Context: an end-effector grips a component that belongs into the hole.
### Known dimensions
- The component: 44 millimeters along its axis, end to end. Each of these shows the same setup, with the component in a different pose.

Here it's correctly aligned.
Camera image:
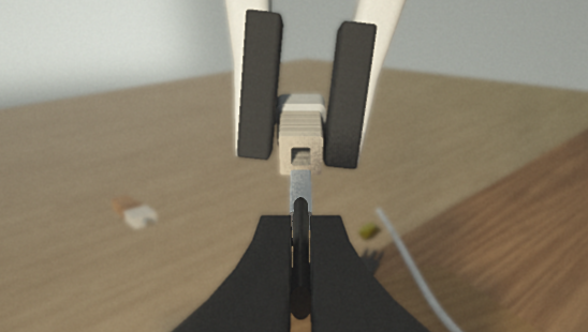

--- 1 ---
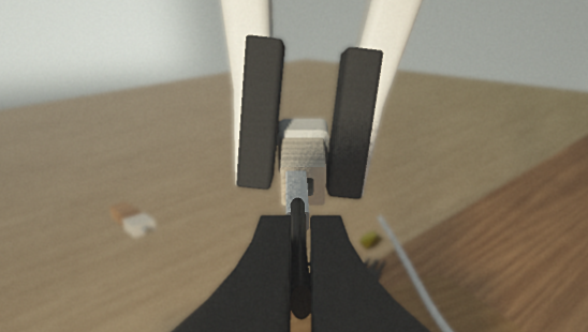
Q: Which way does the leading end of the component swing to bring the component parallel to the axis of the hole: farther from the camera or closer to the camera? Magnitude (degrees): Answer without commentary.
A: 0 degrees
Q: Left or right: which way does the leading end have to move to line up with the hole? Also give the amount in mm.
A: 1.8 mm right

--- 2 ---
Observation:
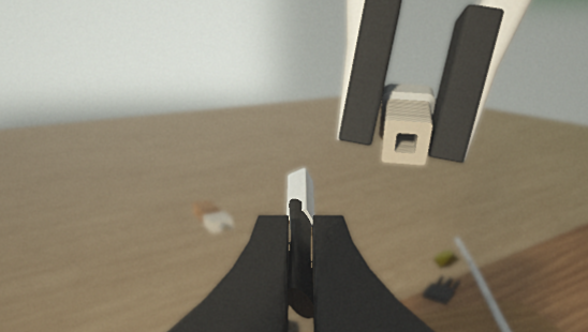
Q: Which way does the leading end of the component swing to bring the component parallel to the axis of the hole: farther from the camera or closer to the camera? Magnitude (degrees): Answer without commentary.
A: 2 degrees farther
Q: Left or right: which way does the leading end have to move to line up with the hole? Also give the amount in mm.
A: 24.4 mm right
